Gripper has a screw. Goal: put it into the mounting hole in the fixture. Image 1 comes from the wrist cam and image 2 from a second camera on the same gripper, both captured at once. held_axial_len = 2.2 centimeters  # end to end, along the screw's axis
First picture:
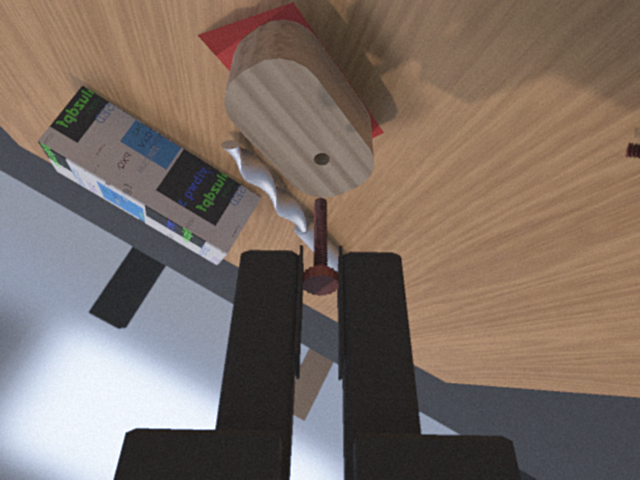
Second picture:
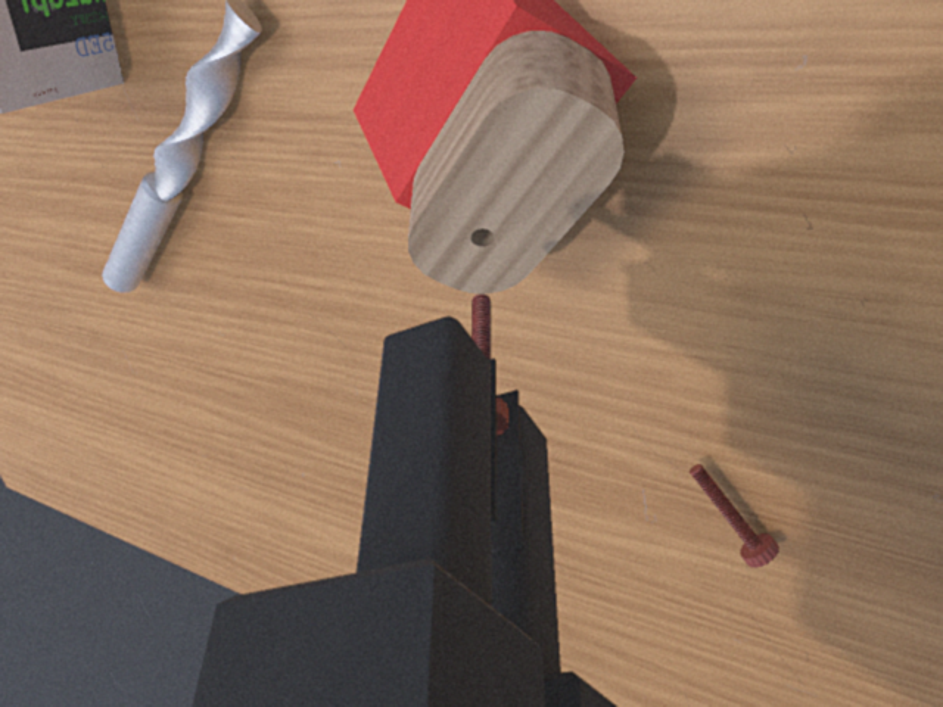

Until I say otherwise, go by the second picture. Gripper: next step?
It's lined up and straight, so guide it straight in.
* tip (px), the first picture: x=320, y=201
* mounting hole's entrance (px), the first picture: x=321, y=159
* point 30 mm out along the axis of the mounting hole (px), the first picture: x=320, y=258
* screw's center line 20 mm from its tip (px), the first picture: x=320, y=275
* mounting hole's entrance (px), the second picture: x=482, y=237
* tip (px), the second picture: x=481, y=299
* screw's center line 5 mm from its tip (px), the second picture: x=481, y=324
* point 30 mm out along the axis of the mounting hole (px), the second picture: x=481, y=384
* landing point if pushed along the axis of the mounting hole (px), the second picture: x=481, y=237
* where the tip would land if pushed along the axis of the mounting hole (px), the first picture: x=321, y=159

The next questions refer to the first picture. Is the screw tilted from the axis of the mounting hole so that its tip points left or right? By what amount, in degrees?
0°

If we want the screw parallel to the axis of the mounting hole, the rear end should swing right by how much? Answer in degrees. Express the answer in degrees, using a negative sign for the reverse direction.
0
